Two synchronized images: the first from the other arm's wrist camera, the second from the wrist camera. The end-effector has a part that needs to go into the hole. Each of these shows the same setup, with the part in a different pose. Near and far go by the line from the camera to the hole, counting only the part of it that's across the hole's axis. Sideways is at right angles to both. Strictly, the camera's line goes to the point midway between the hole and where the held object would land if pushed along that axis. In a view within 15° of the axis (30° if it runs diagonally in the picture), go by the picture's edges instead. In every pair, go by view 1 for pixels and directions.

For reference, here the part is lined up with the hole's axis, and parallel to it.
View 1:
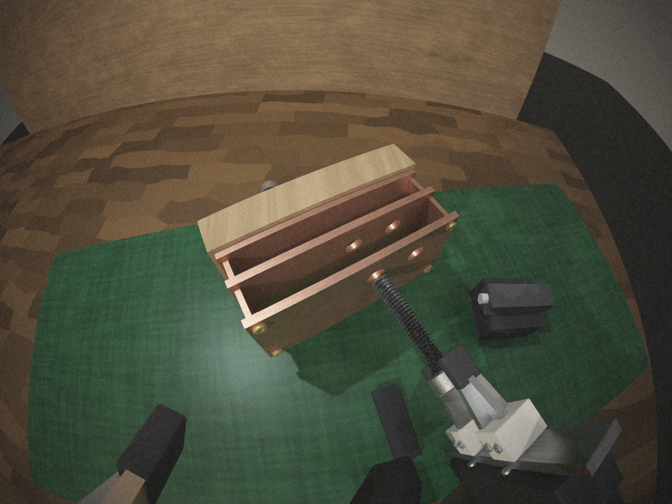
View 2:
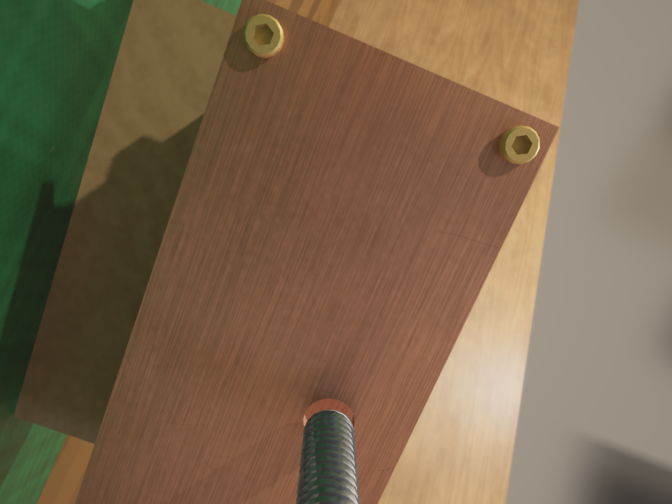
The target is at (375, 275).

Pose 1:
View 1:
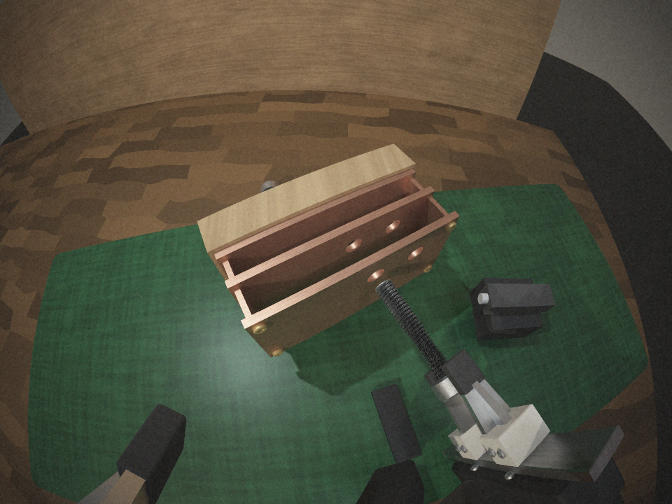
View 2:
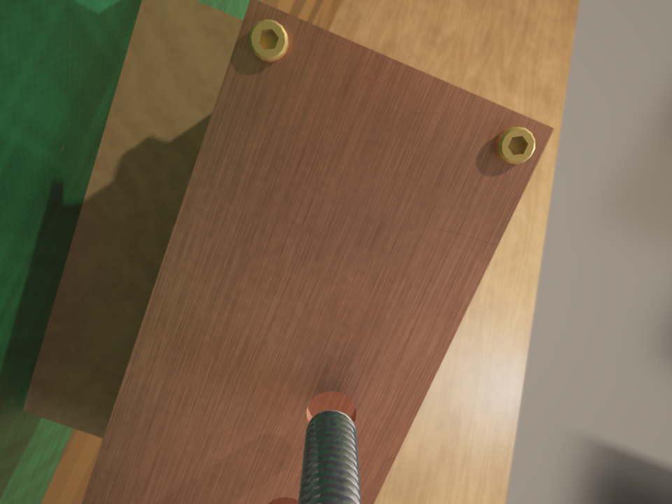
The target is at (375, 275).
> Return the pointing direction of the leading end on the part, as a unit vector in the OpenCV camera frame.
[-0.51, -0.73, 0.45]

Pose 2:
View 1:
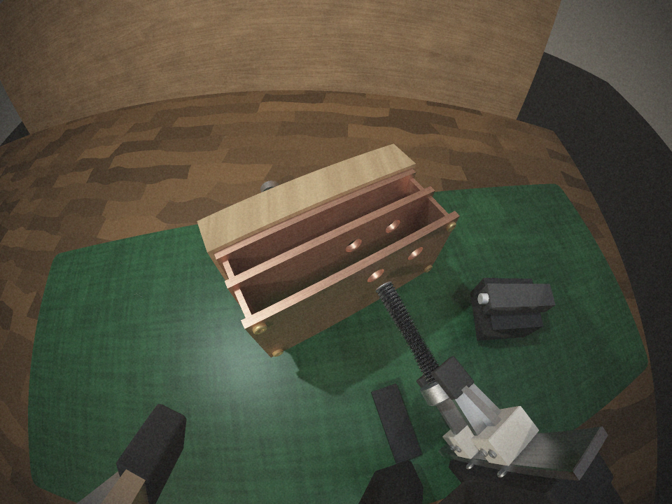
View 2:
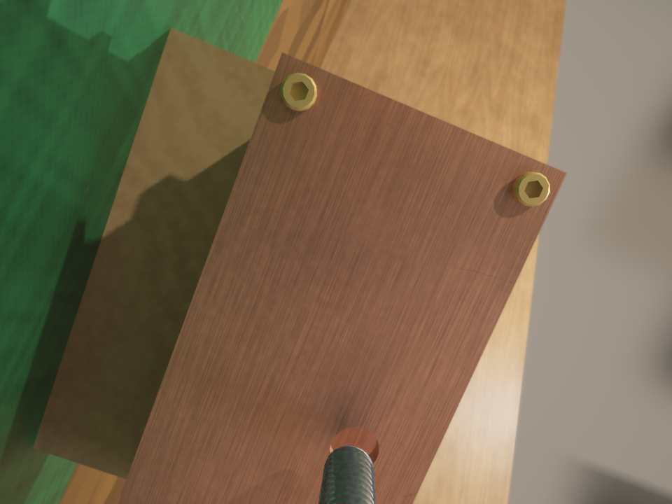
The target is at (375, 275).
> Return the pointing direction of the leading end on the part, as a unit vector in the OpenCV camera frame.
[-0.45, -0.81, 0.38]

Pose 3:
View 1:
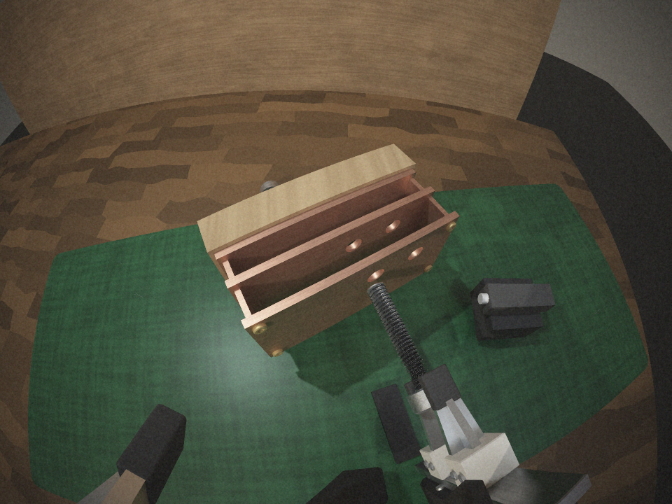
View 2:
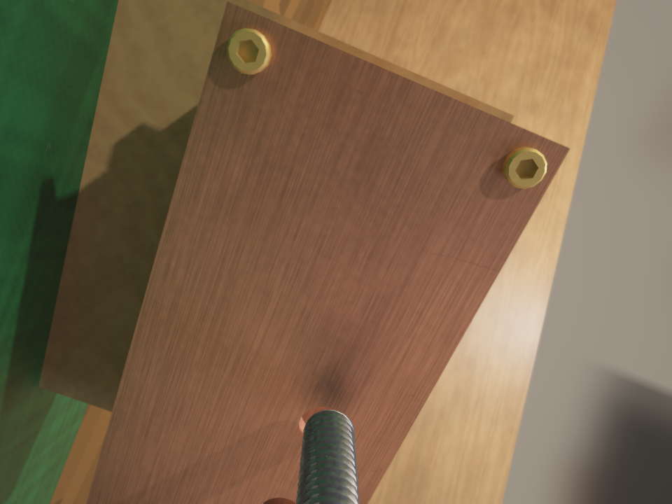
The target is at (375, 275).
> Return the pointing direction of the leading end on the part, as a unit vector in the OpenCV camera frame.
[-0.37, -0.78, 0.50]

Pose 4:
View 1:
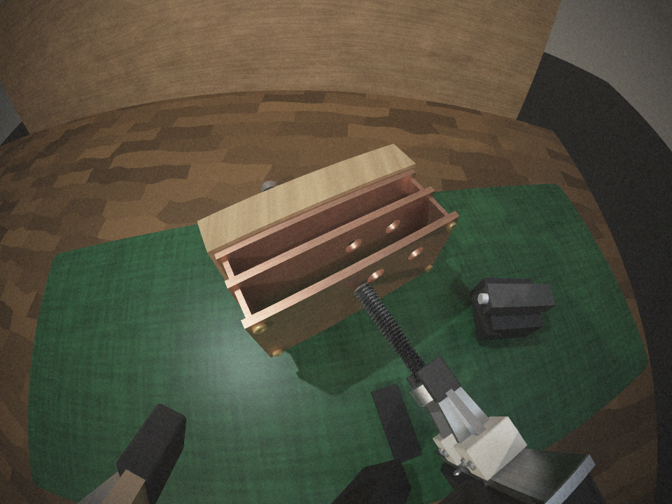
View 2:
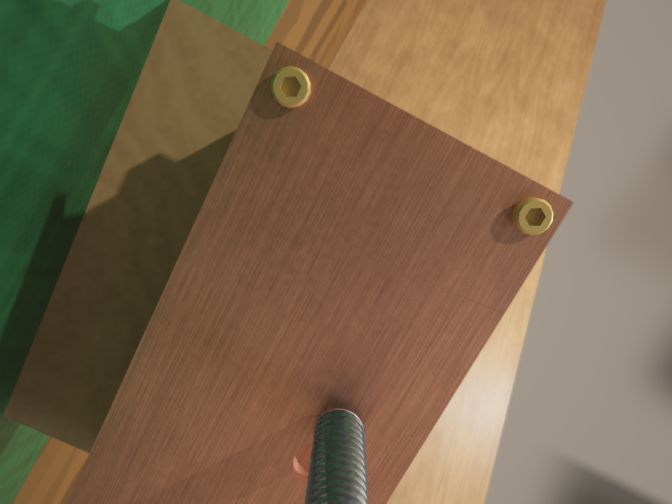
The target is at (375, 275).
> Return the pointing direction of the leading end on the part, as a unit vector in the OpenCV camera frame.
[-0.52, -0.73, 0.44]
